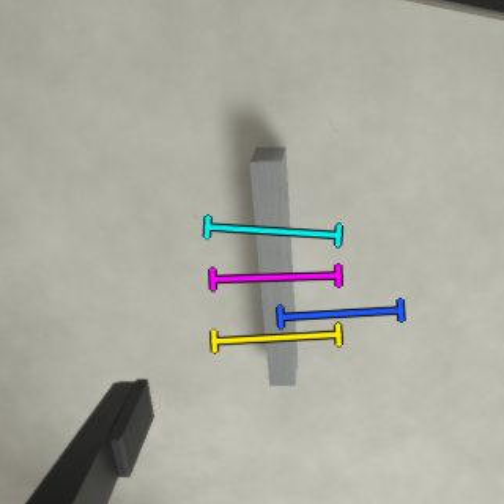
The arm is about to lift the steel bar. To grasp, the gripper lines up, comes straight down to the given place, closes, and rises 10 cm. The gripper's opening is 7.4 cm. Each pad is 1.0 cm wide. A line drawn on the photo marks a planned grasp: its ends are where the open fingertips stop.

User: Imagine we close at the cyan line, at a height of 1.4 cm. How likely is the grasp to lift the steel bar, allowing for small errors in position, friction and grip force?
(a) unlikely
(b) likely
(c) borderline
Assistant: b
